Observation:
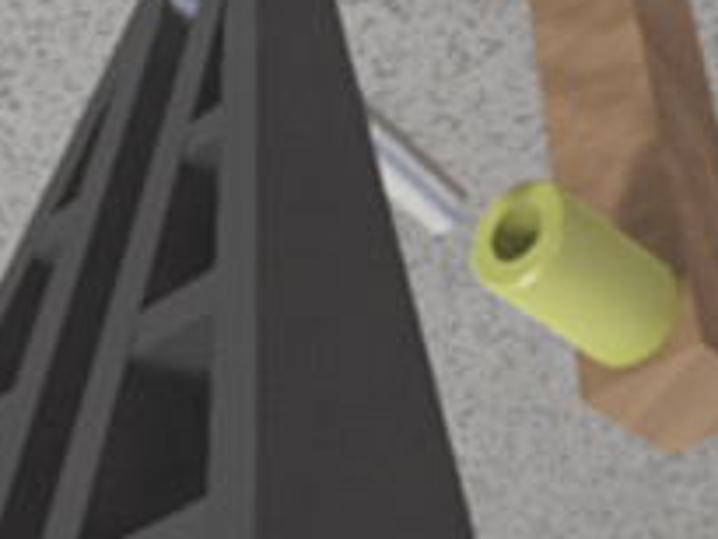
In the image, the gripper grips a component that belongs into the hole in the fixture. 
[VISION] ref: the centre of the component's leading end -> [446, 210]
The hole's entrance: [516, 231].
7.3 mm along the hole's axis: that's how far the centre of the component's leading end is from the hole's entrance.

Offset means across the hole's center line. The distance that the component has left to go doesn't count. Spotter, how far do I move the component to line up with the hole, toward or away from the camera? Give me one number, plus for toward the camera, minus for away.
+1.7 mm
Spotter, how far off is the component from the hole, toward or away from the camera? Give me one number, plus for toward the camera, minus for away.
-1.7 mm
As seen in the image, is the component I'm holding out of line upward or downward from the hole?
downward
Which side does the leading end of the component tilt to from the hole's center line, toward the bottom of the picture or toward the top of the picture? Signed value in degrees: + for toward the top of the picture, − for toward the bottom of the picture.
-5
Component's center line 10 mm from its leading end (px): [389, 159]
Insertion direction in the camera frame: [0.63, 0.51, 0.59]
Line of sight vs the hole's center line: 49°
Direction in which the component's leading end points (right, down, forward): [0.50, 0.54, 0.68]
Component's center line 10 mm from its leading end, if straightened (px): [375, 162]
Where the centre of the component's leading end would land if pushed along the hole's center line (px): [494, 243]
